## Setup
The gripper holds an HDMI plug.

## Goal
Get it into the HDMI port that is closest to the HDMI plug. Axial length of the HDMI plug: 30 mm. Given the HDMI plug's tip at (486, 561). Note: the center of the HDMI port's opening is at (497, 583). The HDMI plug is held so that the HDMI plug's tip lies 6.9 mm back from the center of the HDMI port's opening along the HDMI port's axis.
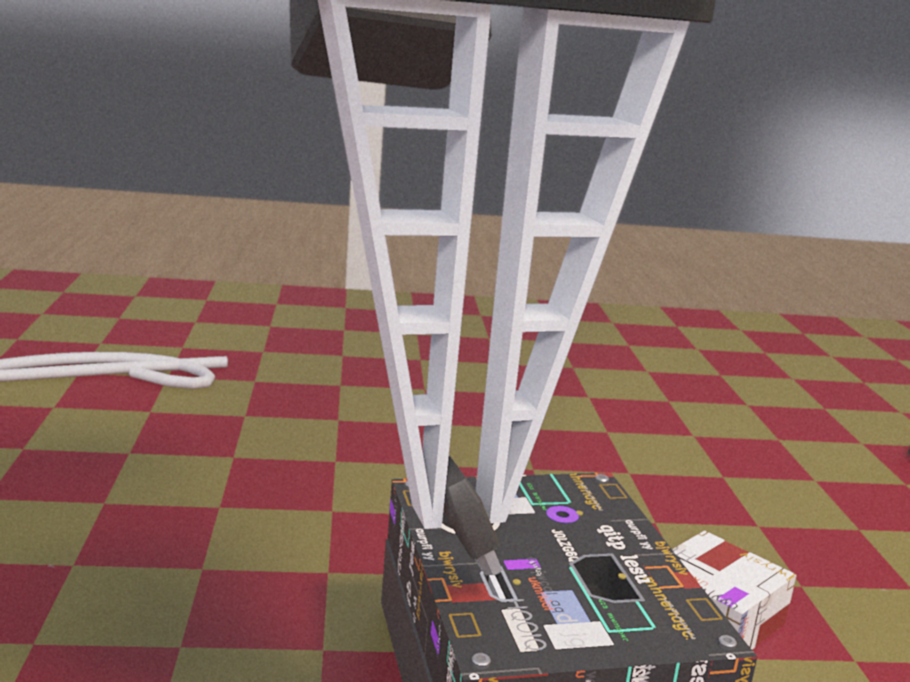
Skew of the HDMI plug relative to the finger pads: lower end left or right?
Right

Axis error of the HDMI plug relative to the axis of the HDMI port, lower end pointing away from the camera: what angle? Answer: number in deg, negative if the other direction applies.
8

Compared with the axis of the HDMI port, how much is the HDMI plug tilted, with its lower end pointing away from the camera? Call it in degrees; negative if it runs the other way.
8

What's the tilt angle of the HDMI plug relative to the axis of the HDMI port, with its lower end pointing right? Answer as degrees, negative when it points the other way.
24

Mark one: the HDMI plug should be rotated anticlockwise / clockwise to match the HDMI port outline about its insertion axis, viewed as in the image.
clockwise

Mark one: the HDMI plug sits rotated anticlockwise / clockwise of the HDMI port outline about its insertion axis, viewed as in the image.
anticlockwise
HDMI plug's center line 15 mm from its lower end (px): (467, 517)
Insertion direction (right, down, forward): [-0.08, 0.94, 0.34]
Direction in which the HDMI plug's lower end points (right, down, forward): [0.34, 0.85, 0.40]
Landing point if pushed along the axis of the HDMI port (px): (483, 584)
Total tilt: 25°
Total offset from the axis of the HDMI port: 3.7 mm
